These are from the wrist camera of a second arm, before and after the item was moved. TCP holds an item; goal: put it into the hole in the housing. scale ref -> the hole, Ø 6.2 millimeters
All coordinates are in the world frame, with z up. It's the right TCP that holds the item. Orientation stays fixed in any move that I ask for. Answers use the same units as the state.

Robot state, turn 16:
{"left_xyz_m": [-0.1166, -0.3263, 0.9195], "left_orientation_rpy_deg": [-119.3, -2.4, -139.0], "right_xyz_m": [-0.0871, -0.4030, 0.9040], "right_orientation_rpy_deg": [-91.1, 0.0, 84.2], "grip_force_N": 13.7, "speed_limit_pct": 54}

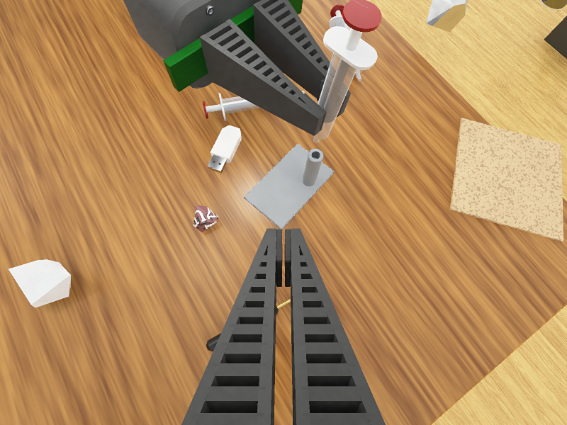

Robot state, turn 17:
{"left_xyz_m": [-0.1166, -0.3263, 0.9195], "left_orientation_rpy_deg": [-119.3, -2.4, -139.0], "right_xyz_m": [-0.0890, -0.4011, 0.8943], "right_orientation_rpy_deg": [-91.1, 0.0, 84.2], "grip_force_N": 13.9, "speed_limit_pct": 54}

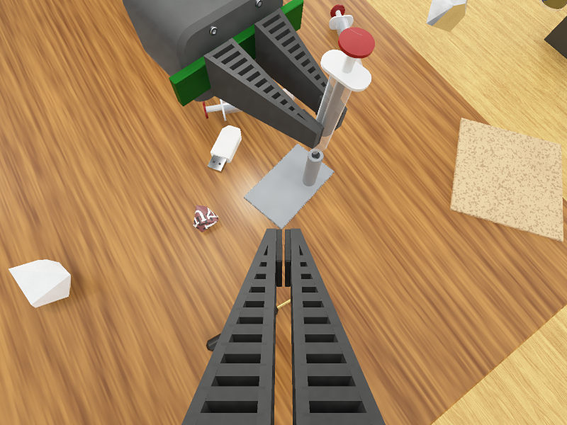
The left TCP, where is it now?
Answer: [-0.1166, -0.3263, 0.9195]
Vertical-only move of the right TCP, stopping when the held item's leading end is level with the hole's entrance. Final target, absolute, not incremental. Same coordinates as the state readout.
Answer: [-0.0890, -0.4011, 0.8907]
